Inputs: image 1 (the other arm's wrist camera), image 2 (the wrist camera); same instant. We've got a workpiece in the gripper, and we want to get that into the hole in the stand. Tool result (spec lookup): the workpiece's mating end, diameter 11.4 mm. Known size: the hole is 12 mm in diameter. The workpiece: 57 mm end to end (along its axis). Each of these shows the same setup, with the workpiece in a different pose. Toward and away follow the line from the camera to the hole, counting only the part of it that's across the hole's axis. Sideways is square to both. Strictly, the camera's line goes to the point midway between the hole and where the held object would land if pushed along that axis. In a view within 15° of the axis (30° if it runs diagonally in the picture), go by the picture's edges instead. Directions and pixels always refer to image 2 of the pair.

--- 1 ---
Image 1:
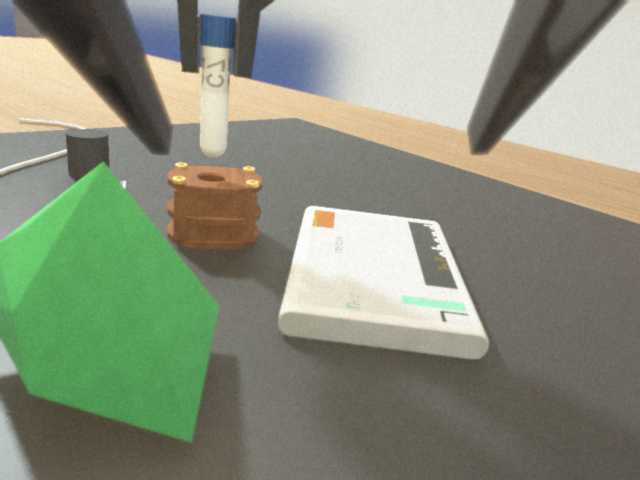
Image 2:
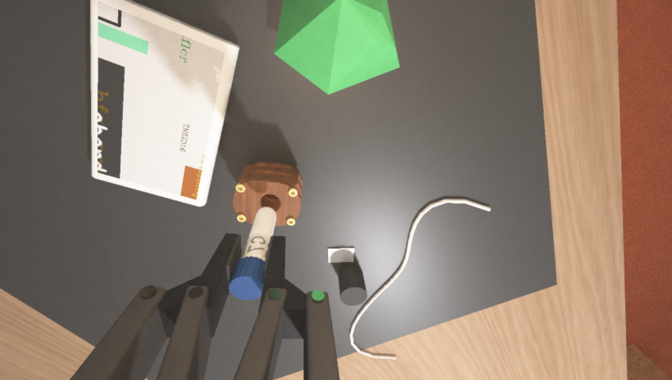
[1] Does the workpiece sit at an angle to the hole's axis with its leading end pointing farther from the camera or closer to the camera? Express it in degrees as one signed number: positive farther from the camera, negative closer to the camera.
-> 0
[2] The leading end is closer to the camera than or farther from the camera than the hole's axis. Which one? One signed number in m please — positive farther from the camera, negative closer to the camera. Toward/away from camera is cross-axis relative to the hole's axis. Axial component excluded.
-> 0.000
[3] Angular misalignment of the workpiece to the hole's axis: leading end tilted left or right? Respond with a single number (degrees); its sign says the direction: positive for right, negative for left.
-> 0
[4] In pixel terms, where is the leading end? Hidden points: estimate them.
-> [267, 211]
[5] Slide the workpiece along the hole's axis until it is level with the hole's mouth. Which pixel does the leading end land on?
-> [269, 203]

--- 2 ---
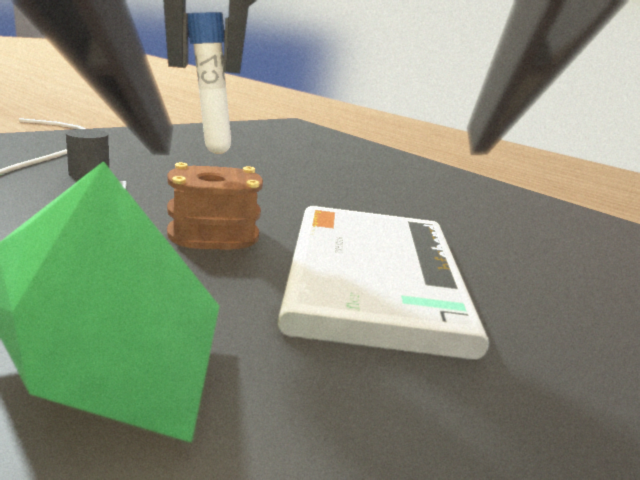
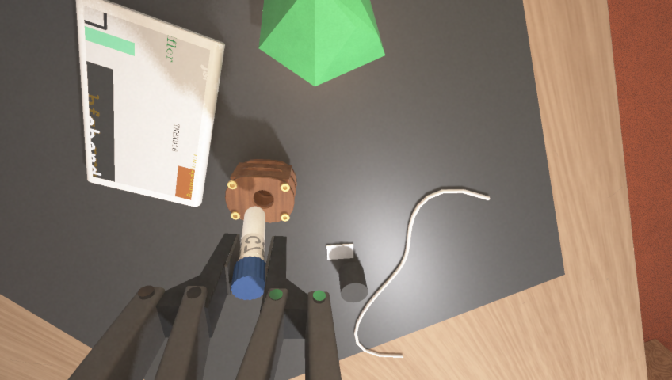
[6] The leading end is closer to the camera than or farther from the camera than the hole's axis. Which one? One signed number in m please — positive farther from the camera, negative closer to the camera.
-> 0.003
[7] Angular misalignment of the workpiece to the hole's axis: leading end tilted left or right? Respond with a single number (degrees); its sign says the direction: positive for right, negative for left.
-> -8
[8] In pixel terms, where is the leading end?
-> [255, 210]
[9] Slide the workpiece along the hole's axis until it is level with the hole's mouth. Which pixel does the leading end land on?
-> [258, 201]

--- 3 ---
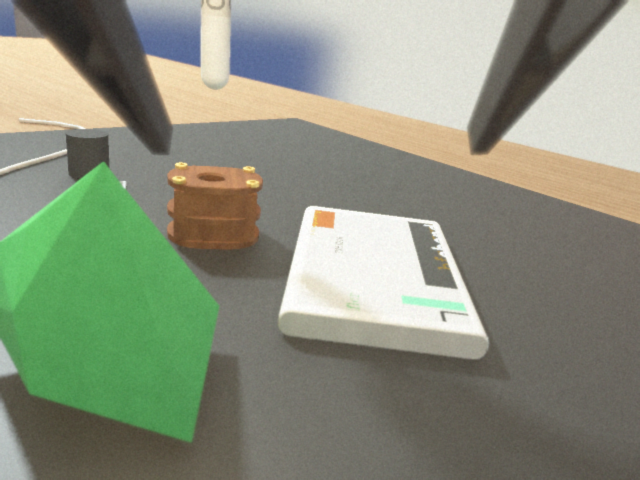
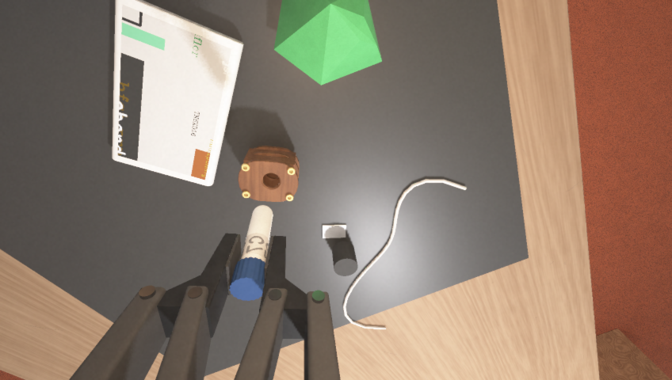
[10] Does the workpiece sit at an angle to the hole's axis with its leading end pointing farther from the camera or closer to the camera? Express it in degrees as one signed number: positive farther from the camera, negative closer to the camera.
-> -1
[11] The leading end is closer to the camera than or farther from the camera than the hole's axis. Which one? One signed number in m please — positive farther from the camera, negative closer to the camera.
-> -0.002
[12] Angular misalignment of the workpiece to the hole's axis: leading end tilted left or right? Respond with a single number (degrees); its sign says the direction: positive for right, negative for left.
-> -1
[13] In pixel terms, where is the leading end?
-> [263, 209]
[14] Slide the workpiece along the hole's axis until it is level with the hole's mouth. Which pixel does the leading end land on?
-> [271, 179]

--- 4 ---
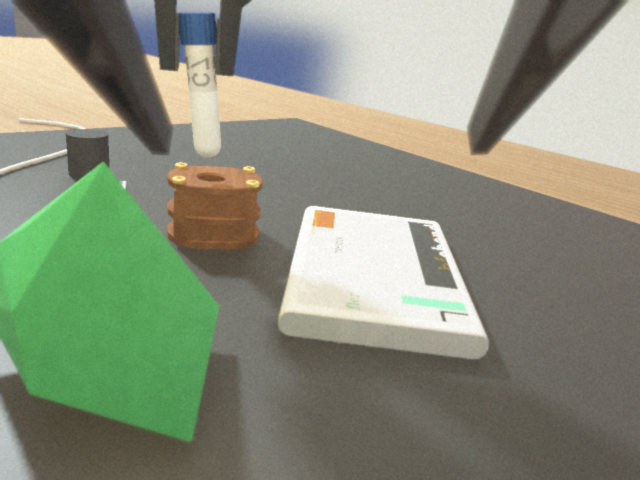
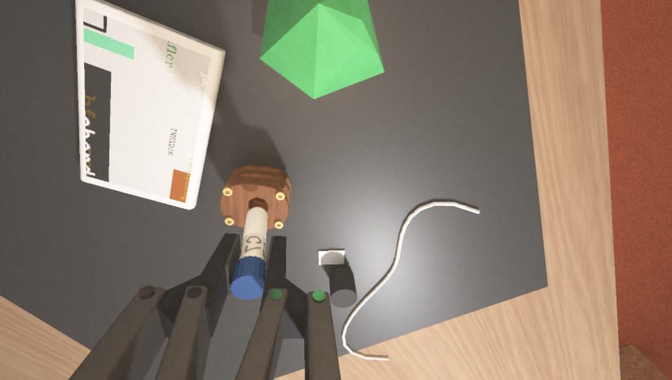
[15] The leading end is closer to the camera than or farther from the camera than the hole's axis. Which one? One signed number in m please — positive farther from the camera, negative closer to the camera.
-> -0.003
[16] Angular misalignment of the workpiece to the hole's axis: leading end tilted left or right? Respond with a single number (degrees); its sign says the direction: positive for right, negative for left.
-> -6
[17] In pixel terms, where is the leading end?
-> [257, 211]
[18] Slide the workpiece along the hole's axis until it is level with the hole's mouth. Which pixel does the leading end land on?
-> [260, 202]
